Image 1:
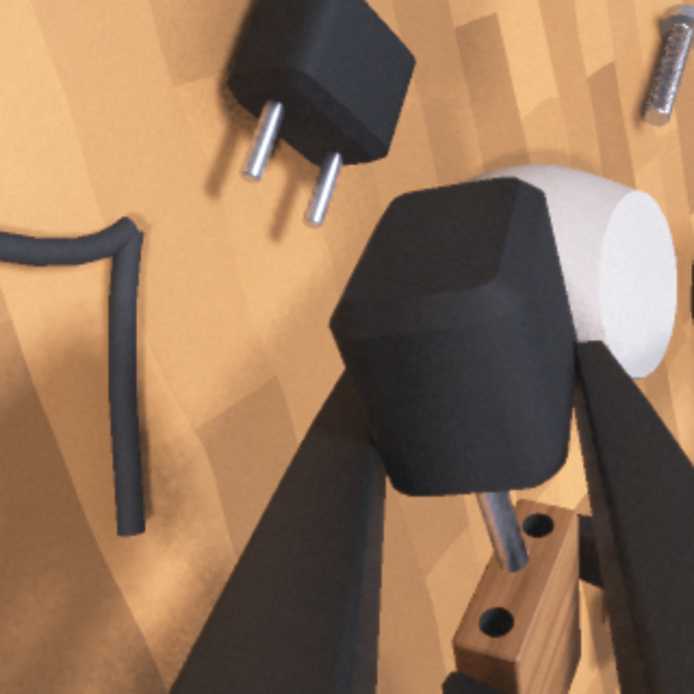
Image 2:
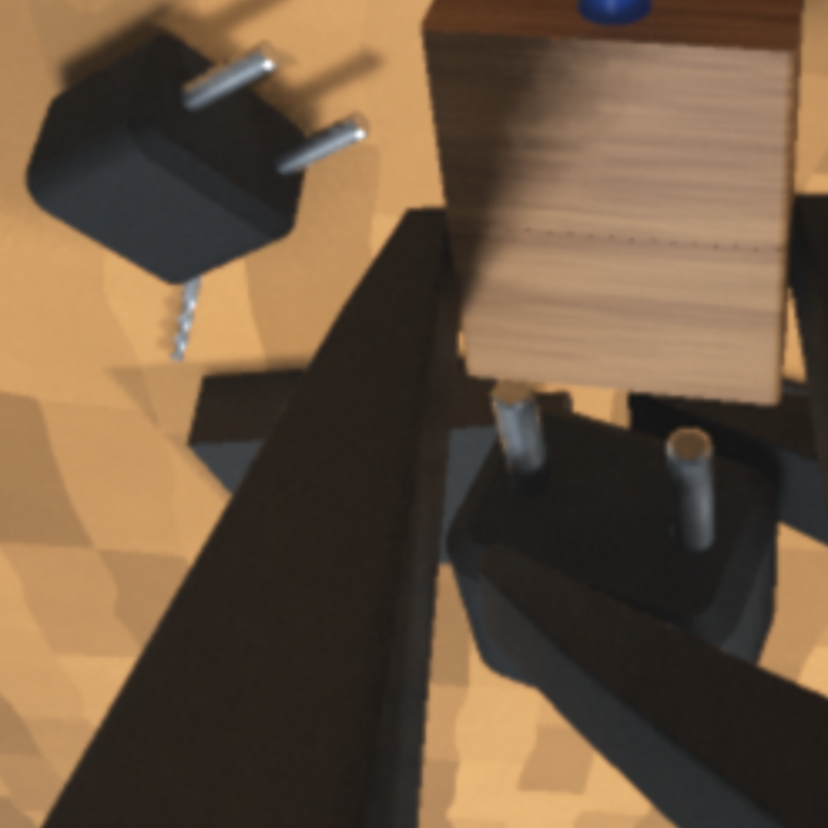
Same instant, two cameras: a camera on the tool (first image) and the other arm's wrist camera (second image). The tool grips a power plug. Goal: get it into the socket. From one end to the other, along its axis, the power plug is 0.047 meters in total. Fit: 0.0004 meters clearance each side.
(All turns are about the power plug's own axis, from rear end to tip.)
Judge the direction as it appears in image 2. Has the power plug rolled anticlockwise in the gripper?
yes
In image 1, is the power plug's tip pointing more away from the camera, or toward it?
away
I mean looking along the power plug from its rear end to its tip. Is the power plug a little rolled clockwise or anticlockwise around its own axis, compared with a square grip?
clockwise
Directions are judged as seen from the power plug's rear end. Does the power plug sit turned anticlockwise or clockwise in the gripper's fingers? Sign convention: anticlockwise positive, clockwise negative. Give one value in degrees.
-10
